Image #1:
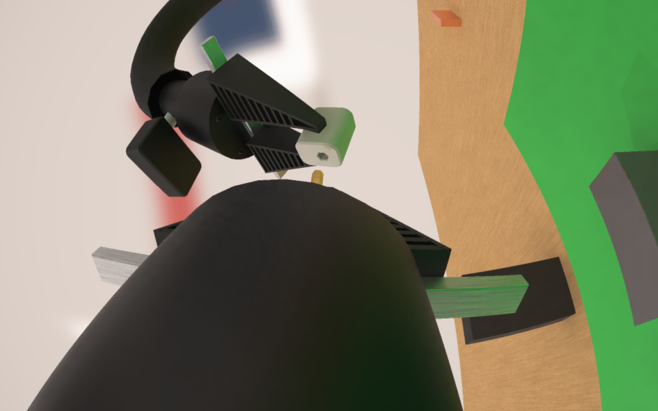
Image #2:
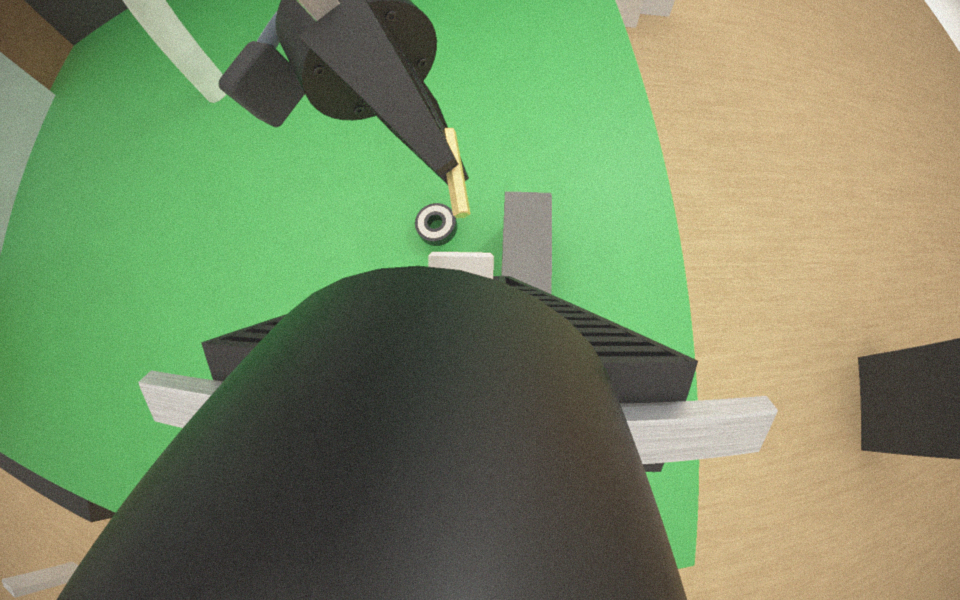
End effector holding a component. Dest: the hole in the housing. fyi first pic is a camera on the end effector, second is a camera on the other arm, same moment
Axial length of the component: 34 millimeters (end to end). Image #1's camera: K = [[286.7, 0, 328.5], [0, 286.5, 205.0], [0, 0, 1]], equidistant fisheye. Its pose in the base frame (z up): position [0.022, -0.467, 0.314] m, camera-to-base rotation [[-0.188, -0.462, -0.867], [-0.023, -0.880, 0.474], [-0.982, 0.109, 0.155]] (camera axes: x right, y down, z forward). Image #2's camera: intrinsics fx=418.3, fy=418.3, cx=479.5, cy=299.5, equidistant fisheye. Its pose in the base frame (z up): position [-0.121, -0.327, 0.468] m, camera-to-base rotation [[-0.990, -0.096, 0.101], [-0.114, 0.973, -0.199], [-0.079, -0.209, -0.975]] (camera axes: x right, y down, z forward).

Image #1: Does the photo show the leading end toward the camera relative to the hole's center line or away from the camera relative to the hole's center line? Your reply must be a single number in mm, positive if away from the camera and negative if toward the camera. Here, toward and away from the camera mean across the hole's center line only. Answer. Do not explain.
-2

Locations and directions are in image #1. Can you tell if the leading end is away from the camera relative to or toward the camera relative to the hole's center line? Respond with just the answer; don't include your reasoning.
toward

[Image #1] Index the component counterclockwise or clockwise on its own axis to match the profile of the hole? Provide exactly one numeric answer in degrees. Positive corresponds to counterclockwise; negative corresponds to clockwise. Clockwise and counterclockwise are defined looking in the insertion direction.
12.9

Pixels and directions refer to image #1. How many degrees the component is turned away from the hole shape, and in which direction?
12.9° clockwise

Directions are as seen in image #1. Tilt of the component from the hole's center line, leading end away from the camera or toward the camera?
away

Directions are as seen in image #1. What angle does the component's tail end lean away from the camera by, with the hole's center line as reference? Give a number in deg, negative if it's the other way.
-19.1

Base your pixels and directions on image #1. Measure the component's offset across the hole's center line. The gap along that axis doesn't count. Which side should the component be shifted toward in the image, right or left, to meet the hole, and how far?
Left, 1 mm

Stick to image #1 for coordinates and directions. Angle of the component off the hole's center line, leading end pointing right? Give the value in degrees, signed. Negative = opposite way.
-9.6
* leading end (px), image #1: (317, 173)
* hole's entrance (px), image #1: (322, 156)
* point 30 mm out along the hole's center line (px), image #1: (303, 202)
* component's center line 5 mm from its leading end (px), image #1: (317, 179)
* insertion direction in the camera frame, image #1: [0.31, -0.84, 0.45]
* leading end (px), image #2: (462, 215)
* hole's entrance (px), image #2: (464, 252)
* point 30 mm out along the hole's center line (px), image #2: (466, 162)
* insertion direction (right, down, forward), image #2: [-0.02, 0.99, 0.12]
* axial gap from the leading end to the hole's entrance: 12 mm
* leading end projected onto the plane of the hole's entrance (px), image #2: (461, 252)
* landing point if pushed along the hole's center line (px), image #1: (325, 155)

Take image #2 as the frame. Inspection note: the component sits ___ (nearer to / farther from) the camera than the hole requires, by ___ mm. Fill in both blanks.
Farther from, 2 mm

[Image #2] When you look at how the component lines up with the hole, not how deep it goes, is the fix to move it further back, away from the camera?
No
